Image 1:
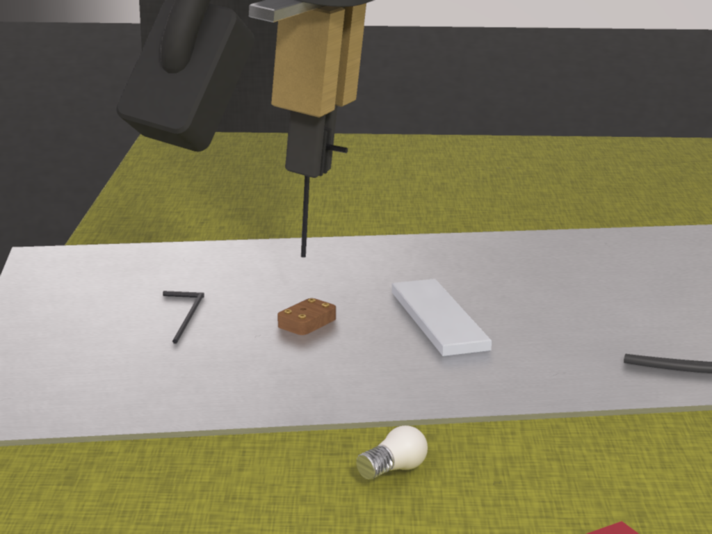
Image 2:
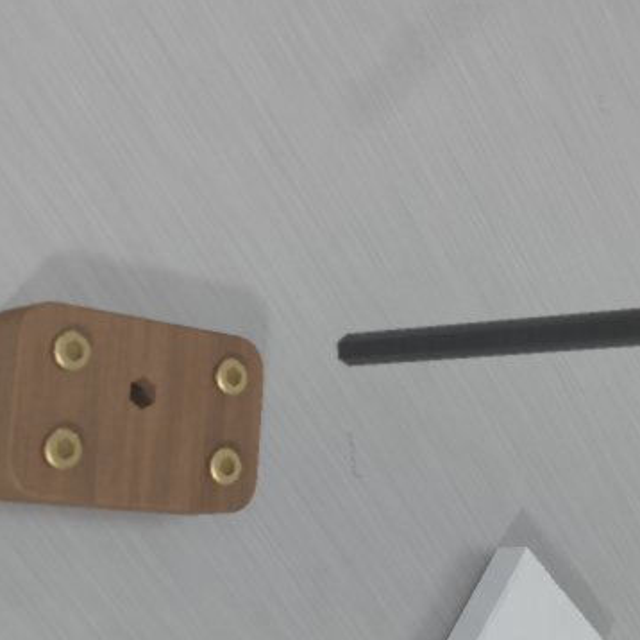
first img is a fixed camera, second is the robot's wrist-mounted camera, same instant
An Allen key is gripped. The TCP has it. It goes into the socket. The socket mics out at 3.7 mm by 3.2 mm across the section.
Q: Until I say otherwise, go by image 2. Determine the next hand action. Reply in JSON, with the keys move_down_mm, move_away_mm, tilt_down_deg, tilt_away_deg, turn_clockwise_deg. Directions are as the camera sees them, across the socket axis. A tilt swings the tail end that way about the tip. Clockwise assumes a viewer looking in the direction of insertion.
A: {"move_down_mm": 1.5, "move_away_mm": -3.4, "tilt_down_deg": -3, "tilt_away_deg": -2, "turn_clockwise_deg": 12}
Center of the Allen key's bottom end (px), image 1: (303, 256)
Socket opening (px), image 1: (303, 309)
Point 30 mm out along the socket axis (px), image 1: (303, 259)
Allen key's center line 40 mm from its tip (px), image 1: (306, 187)
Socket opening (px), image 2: (142, 393)
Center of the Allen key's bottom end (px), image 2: (346, 350)
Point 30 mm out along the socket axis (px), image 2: (323, 368)
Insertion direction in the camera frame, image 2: [-0.79, 0.11, 0.60]
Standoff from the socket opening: 29.9 mm
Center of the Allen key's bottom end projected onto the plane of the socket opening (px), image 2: (167, 376)
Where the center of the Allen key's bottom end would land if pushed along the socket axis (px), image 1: (303, 306)
